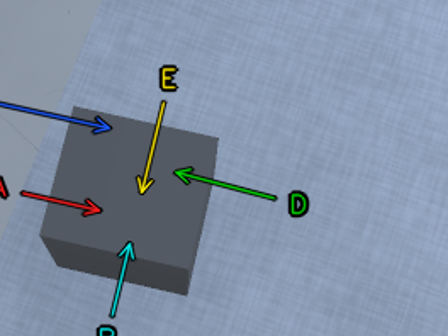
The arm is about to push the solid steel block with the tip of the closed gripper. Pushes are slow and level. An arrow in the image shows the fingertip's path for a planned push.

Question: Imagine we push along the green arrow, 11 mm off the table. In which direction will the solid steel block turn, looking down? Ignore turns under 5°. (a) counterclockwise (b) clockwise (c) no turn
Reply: a
